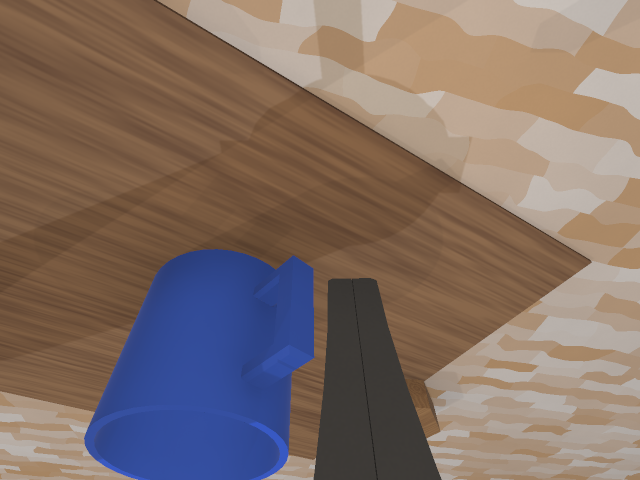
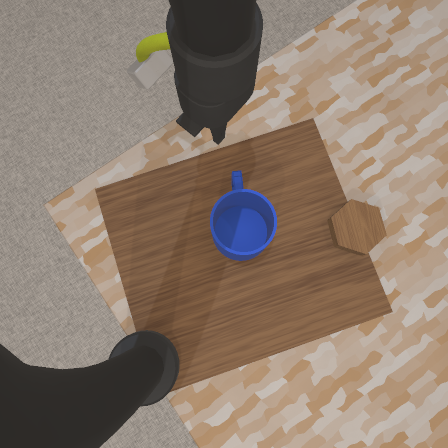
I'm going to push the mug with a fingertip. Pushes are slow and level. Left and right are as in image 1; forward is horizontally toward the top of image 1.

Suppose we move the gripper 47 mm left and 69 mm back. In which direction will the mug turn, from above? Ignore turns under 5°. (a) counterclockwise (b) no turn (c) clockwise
b

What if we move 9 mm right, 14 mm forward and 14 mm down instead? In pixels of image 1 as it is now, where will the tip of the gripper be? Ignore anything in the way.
(380, 215)

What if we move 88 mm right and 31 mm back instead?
(616, 349)

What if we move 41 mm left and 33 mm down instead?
(219, 216)

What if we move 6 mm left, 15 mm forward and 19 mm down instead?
(328, 202)

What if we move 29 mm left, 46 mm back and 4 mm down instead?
(261, 371)

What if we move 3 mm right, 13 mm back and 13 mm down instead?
(356, 284)

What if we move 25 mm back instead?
(346, 342)
